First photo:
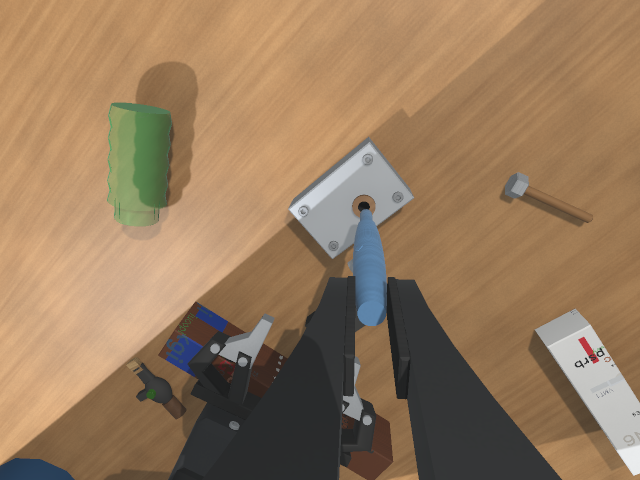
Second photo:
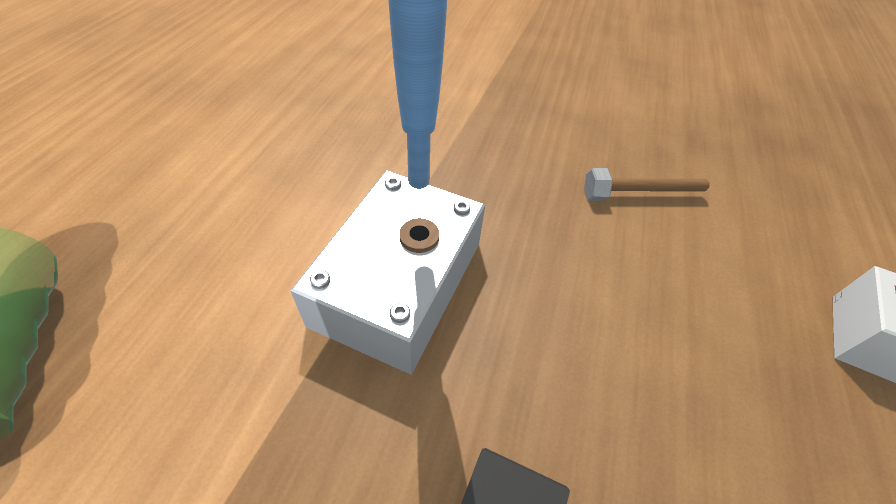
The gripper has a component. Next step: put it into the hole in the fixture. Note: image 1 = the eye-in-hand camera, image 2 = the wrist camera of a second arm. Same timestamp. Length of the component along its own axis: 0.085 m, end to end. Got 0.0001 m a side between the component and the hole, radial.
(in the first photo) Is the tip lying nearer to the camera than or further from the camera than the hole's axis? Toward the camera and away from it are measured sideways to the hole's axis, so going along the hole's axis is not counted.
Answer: Nearer

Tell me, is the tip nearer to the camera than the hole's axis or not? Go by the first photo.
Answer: Yes

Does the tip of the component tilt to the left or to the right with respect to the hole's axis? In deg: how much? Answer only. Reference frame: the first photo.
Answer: 0°
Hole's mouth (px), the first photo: [363, 207]
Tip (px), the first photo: [365, 214]
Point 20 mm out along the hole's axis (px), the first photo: [364, 219]
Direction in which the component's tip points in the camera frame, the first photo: [0.08, -0.35, 0.93]
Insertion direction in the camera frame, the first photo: [0.08, -0.35, 0.93]
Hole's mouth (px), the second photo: [419, 233]
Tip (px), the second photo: [419, 181]
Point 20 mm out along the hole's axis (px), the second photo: [419, 179]
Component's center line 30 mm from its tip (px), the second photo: [418, 68]
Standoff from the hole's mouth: 17.7 mm
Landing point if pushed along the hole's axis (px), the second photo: [419, 228]
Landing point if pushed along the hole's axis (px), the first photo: [365, 203]
